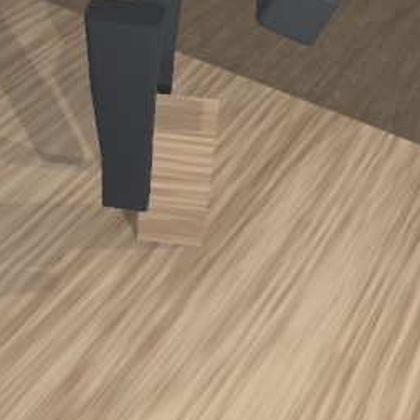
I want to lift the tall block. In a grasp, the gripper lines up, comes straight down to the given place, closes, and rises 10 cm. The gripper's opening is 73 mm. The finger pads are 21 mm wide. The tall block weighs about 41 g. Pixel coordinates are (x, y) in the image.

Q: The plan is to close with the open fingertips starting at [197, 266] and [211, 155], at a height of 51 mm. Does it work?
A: No
